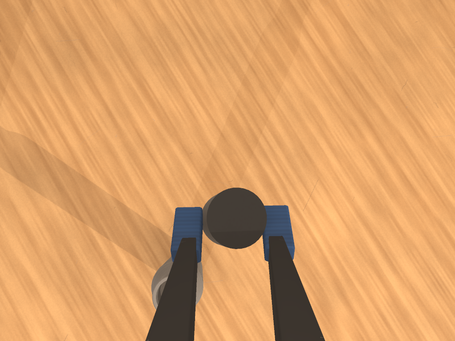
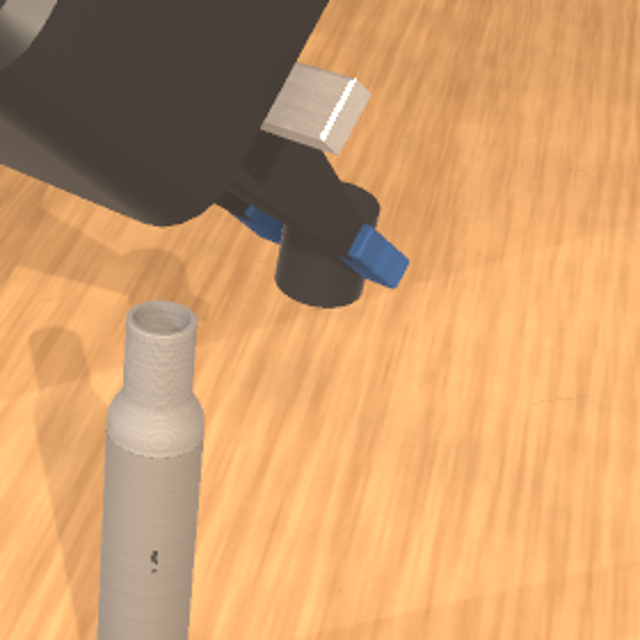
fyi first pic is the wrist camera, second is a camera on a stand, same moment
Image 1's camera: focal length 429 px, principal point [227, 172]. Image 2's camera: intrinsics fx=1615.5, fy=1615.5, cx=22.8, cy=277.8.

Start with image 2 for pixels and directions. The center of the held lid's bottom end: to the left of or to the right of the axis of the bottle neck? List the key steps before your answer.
Leading end at [318, 283], bottle neck at [161, 317]
Gap along the axis ≈ 7.1 mm
Pushed straight on, it lands at [315, 311]
Its miss has a component of 152.1 px right
Scale that way ≈ 4.56 px/mm
Offset = 152.1 / 4.56 = 33.4 mm
So: right
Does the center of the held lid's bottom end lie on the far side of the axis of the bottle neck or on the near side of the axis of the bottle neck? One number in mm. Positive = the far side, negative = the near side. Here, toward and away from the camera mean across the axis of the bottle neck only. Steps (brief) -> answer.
Leading end at [318, 283], bottle neck at [161, 317]
Gap along the axis ≈ 7.1 mm
Pushed straight on, it lands at [315, 311]
Its miss has a component of 19.8 px to the far side
Scale that way ≈ 2.3 px/mm
Offset = 19.8 / 2.3 = 8.6 mm
So: 8.6
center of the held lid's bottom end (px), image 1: [227, 219]
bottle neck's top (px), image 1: [173, 296]
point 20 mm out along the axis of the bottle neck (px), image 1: [169, 306]
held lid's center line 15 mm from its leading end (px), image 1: [233, 218]
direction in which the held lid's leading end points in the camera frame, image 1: [-0.15, 0.12, 0.98]
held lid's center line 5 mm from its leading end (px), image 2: [322, 264]
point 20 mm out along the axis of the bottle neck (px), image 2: [166, 237]
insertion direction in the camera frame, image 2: [-0.01, 0.87, 0.50]
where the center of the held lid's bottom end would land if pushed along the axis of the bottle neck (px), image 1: [225, 219]
